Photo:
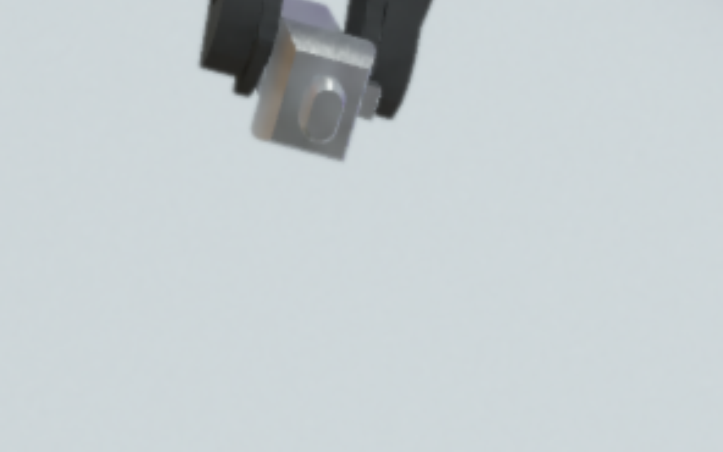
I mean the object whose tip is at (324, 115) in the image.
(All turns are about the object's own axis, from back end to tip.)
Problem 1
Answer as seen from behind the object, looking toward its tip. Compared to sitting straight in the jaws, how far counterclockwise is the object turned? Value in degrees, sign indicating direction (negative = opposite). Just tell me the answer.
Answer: 0
